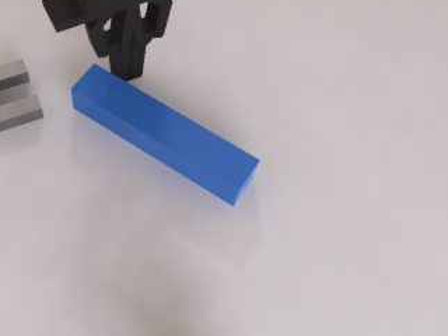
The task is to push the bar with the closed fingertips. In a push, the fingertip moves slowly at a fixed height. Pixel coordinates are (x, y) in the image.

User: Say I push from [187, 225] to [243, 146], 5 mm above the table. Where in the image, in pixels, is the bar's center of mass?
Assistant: [161, 132]

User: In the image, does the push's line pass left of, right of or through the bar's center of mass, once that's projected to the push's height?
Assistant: Right of it

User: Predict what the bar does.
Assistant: It slides, and turns counterclockwise by about 35° (seen from above).
